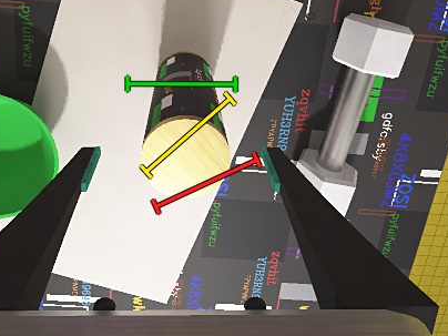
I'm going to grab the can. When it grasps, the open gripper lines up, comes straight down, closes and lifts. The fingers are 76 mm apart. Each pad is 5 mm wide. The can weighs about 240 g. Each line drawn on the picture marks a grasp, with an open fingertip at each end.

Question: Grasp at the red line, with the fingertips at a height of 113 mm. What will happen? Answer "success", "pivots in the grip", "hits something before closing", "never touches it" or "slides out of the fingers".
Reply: never touches it
